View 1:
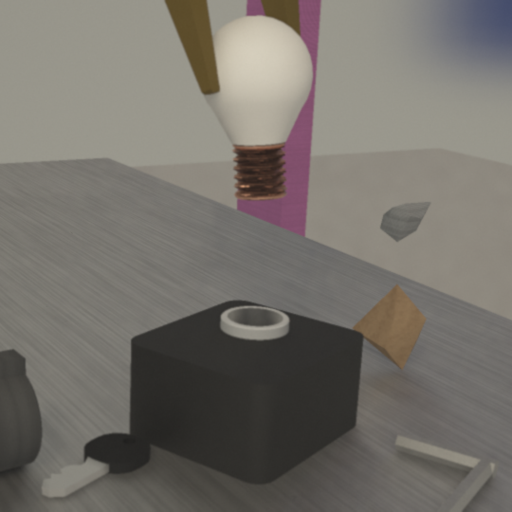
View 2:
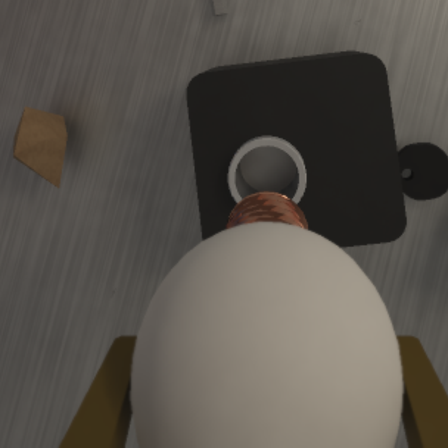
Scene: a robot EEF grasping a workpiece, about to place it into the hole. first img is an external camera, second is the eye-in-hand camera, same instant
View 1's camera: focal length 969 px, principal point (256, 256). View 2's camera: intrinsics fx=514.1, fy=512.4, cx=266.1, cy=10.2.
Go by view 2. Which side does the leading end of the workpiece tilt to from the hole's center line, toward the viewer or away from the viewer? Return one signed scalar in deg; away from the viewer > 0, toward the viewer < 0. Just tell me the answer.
-5
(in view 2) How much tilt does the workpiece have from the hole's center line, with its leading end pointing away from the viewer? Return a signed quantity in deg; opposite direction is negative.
-5
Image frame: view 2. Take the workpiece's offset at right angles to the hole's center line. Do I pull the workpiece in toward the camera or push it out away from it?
Push it out away from the camera, 0.7 mm.
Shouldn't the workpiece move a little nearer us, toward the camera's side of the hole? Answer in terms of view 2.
No
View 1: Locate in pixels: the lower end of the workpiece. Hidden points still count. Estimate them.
(260, 196)
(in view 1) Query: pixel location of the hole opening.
(255, 316)
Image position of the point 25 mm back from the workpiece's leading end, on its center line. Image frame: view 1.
(257, 115)
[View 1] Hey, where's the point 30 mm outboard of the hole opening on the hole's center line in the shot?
(260, 227)
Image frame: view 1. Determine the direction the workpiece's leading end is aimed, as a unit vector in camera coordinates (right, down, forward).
[0.04, 0.97, 0.23]
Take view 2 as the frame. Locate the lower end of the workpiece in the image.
(266, 229)
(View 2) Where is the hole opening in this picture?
(266, 178)
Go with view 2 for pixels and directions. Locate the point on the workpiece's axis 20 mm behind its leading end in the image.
(266, 285)
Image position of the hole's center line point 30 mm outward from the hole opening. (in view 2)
(262, 214)
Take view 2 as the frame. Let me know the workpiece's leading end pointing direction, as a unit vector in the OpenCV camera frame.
[0.00, -0.04, 1.00]
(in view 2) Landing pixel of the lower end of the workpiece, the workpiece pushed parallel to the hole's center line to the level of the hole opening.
(271, 176)
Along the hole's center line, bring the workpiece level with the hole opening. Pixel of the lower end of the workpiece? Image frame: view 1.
(254, 318)
